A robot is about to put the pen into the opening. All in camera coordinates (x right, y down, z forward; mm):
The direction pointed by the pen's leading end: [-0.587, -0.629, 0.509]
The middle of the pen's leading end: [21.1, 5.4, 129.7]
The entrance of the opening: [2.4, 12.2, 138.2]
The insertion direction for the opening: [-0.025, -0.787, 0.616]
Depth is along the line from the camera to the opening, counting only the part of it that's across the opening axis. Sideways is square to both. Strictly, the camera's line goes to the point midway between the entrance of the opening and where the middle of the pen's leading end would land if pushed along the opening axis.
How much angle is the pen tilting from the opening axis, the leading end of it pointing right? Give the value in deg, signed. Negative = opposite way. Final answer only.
-34
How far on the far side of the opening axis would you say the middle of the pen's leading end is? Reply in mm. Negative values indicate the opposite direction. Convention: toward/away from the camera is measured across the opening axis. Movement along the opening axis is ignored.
-8.5
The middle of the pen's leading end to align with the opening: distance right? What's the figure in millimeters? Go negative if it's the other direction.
-19.8
